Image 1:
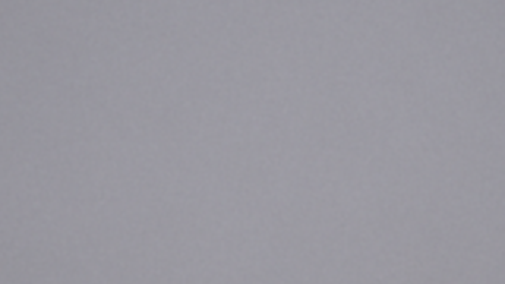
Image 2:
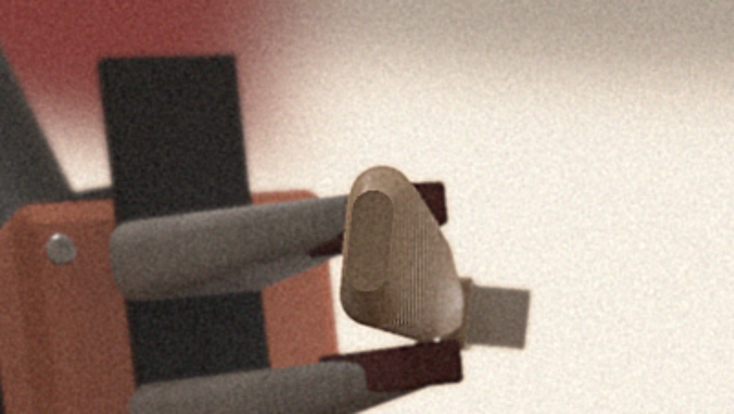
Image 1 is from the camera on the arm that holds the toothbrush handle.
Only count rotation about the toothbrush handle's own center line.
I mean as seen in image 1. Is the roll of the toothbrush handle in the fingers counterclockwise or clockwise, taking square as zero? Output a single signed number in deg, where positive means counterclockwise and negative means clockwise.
11.8
